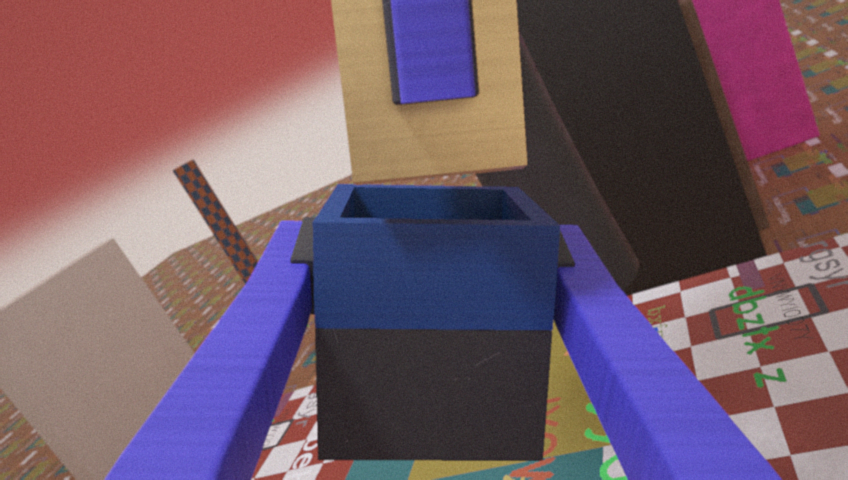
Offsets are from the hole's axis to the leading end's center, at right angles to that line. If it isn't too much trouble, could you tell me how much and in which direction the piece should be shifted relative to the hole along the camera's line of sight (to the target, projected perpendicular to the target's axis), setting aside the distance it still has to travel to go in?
14.6 mm away from the camera
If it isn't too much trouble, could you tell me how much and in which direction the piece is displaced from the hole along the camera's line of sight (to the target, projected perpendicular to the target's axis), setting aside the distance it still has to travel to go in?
14.6 mm toward the camera
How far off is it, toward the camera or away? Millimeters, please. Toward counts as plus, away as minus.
+14.6 mm
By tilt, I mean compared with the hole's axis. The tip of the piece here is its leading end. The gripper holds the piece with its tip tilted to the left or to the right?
The tip is tilted to the right.
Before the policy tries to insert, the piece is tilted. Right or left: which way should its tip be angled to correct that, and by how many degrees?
Left, 6.8 degrees
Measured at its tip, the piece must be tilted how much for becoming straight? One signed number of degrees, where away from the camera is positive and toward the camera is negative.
+3.1°
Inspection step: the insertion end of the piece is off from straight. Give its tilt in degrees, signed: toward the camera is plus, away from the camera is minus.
3.1°
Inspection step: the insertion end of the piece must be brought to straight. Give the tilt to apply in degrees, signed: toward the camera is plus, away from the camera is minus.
-3.1°
